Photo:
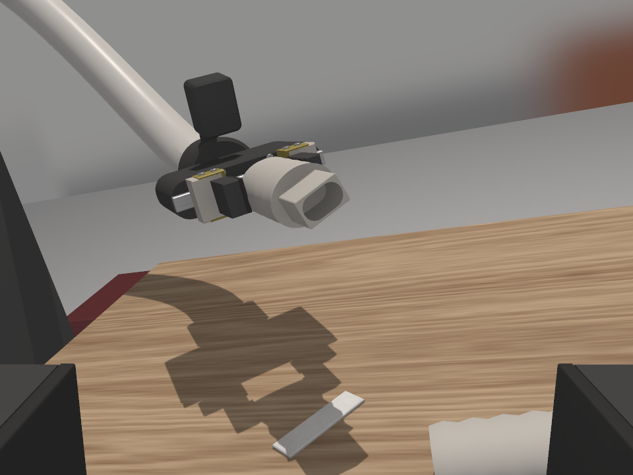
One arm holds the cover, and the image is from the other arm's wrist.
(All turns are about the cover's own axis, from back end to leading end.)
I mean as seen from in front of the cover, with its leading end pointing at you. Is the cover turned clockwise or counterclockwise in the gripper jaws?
Counterclockwise

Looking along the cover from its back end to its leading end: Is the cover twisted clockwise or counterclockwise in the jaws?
Clockwise

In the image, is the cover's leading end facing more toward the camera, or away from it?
Toward
